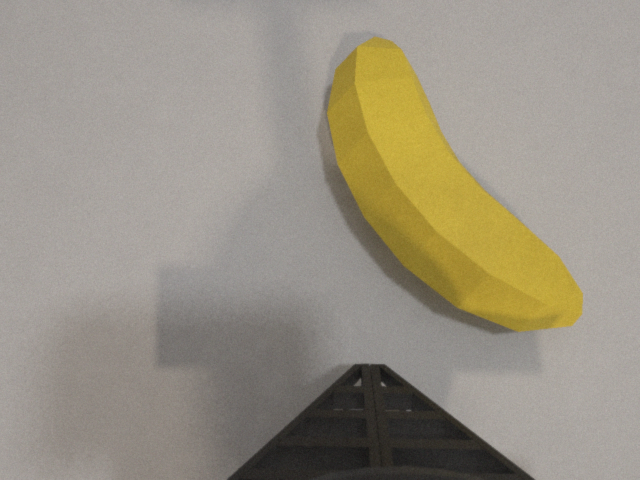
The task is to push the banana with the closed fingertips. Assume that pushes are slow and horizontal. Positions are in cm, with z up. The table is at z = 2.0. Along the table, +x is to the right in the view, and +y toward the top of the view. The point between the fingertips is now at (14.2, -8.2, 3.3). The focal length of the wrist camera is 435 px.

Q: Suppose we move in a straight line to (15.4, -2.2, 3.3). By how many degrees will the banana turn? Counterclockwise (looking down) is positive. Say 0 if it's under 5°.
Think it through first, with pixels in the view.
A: The push goes from (369, 369) to (405, 164).
In the view, it goes mostly up.
The center of mass is at (426, 182).
The push's line passes left of the center of mass.
Pushing up, left of the center of mass, turns it clockwise.
Answer: -7

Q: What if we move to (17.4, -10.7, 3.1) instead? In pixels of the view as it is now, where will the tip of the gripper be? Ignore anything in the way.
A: (498, 470)

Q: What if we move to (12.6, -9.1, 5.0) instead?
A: (306, 409)

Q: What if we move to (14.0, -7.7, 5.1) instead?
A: (369, 349)

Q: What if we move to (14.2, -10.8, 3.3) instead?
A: (372, 478)
